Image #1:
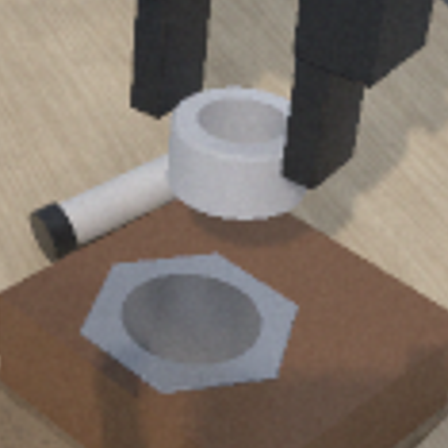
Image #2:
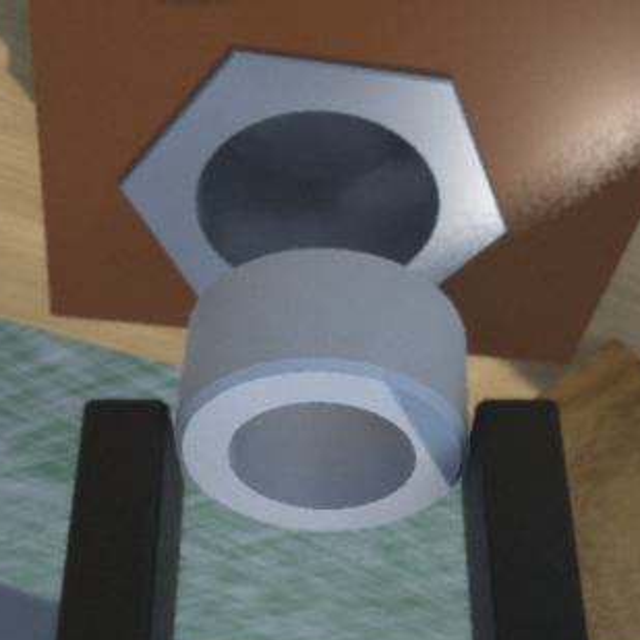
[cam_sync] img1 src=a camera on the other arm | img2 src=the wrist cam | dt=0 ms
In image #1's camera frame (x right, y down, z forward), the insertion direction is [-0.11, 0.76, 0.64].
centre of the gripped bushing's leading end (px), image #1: (237, 179)
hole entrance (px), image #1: (191, 317)
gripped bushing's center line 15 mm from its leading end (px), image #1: (242, 126)
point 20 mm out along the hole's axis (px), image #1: (198, 254)
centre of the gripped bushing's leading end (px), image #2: (326, 347)
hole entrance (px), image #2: (318, 209)
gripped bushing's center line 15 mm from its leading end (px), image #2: (322, 447)
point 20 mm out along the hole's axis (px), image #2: (318, 312)
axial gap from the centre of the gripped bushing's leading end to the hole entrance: 36 mm
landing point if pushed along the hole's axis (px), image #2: (325, 146)
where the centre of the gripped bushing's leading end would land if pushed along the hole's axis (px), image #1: (221, 297)

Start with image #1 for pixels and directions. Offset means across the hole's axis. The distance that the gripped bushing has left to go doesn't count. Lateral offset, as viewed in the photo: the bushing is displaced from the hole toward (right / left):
Right

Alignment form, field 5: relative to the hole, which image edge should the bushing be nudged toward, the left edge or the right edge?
Left edge

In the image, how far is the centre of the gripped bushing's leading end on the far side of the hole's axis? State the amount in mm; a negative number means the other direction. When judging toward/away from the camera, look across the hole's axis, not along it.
10

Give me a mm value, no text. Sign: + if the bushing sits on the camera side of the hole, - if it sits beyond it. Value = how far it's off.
-10

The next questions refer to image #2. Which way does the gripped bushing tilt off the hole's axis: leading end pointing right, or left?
right
